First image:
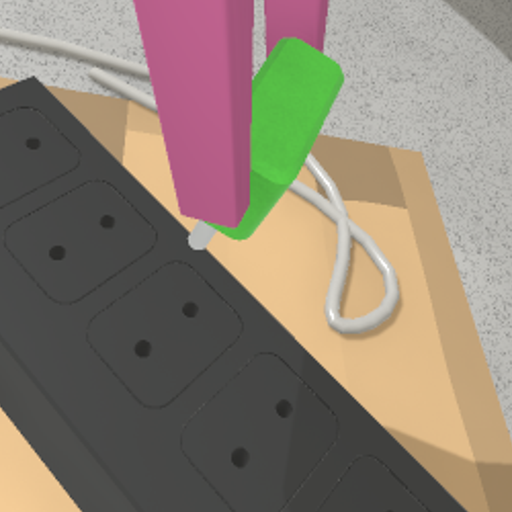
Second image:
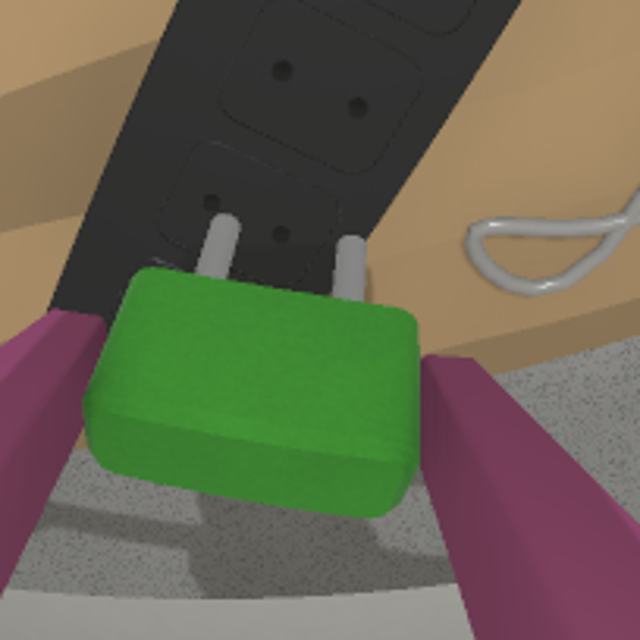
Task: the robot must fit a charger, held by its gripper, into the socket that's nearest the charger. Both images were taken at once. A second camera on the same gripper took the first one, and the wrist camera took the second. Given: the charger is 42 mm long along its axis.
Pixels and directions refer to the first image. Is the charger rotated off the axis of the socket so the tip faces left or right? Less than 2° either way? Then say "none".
Left
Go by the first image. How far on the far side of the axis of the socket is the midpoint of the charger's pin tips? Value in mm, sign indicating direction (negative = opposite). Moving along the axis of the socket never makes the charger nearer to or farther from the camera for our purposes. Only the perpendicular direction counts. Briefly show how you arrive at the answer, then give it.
The first image: tip at x=215, y=211, socket at x=167, y=328
The second image: tip at x=289, y=234, socket at x=320, y=89
Let g be the gap along the axis, d the offset away from the first image's camera, and s the offset to the right in the first image
s ≈ -1.7 mm
In the first image it looks 27.0 mm out along the axis: 0.49 g + 0.87 d + 0.01 s = 27.0
In the second image it looks -3.7 mm across the axis (right is positive): 1.0 d - 0.03 s = -3.7
Solving: g = 61.8 mm, d = -3.8 mm
=> -3.8
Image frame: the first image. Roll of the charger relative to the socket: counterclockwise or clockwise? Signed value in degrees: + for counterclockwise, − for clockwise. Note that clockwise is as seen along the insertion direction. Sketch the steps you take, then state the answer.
Across its tip, its midline runs from x=207, y=206 to x=222, y=216
Matched to the socket, that would run from x=209, y=204 to x=221, y=218
So it's rolled about 20° counterclockwise
=> 20
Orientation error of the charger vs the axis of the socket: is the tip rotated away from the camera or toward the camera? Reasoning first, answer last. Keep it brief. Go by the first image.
Tip at x=215, y=211
30 mm back along its center line: x=265, y=135
If it were straight, that would be at x=255, y=123
The difference has a component of 5.8 px toward the camera
At about 3.43 px/mm, that's 5.8 / 3.43 = 1.7 mm
Its rear end leans asin(1.7 / 30) = 3° that way, so its tip points away from the camera
=> Away
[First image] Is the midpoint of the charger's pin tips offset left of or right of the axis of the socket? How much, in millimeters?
1.7 mm left
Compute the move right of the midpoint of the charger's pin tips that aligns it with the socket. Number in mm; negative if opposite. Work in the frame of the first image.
1.7
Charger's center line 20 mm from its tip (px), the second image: x=270, y=330
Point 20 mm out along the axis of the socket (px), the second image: x=318, y=127
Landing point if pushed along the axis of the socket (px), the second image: x=304, y=81
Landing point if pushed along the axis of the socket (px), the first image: x=157, y=337
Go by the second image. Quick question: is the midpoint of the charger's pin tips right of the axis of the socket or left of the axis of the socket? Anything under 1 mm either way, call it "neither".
Left
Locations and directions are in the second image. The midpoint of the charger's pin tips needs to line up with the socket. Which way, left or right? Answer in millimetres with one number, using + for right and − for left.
3.7
